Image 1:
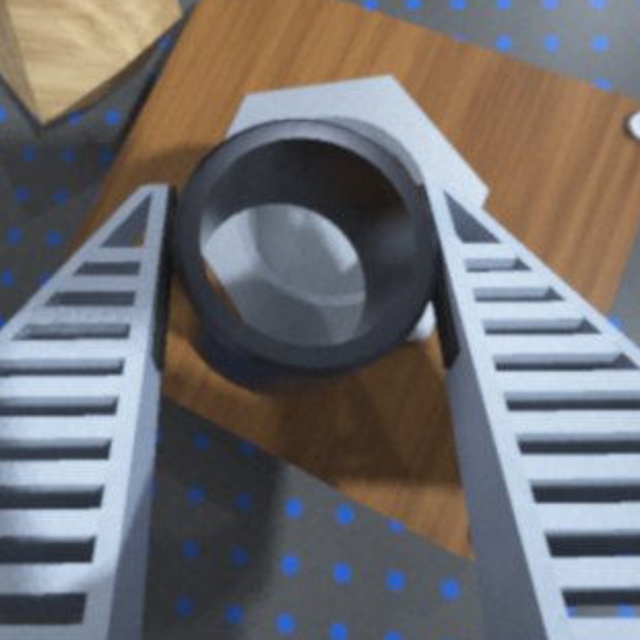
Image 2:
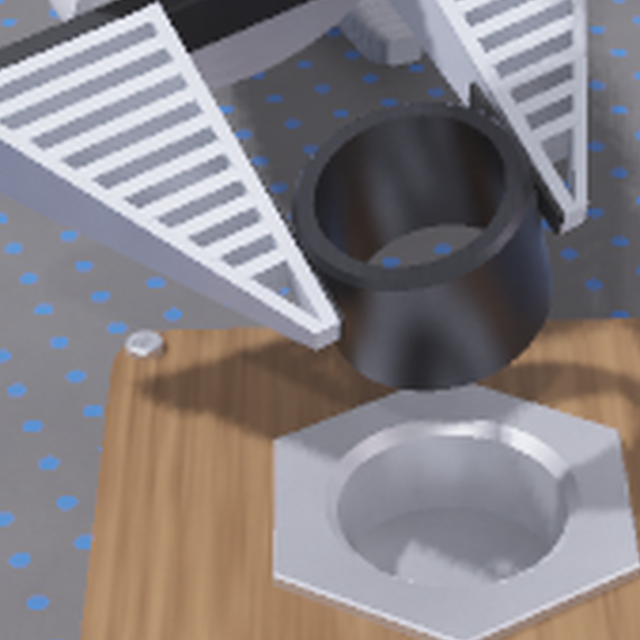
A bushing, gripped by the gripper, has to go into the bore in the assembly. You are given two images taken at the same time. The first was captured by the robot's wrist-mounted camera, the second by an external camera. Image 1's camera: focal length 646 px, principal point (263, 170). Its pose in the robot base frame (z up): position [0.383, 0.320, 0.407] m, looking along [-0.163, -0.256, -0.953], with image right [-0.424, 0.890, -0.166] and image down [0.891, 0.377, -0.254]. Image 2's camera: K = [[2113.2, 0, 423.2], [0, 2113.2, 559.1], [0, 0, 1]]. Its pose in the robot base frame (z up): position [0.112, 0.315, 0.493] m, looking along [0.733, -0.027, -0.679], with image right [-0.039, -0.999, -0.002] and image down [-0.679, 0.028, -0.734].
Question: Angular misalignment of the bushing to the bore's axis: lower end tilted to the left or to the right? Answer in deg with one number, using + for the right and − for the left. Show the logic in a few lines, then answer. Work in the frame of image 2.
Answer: Lower end at (438, 297)
20 mm back along its center line: (416, 214)
If it were straight, that would be at (439, 187)
The difference has a component of 22.7 px to the left
At about 6.73 px/mm, that's 22.7 / 6.73 = 3.4 mm
Its rear end leans asin(3.4 / 20) = 10° that way, so its lower end points to the right
=> 10
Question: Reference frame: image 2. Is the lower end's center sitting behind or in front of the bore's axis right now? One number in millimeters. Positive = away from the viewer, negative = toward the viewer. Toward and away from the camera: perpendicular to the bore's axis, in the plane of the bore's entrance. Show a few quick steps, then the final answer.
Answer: Image 2: lower end at (438, 297), bore at (452, 498)
Image 1: lower end at (281, 283), bore at (330, 207)
Let g be the gap along the axis, d the offset away from image 2's camera, and s the offset to the right in image 2
s ≈ -2.3 mm
In image 2 it looks 31.4 mm out along the axis: 0.75 g + 0.66 d = 31.4
In image 1 it looks -9.5 mm out along the axis: 0.21 g - 0.69 d + 0.69 s = -9.5
Solving: g = 25.1 mm, d = 19.1 mm
=> 19.1
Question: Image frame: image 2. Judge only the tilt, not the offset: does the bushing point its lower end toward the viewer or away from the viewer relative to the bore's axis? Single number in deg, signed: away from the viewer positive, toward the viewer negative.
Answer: 16
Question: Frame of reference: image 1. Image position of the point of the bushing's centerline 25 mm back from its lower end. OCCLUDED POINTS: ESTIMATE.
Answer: (308, 236)
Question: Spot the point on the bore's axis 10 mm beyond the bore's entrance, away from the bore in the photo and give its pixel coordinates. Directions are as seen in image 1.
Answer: (327, 197)
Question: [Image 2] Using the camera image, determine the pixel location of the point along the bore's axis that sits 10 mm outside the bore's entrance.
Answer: (452, 449)
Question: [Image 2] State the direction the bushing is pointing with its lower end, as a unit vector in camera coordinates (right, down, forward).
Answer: [0.17, 0.51, 0.84]
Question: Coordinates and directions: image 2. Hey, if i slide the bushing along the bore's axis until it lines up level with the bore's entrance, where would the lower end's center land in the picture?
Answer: (438, 422)
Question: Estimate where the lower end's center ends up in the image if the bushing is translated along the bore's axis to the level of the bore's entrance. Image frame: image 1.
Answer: (298, 294)
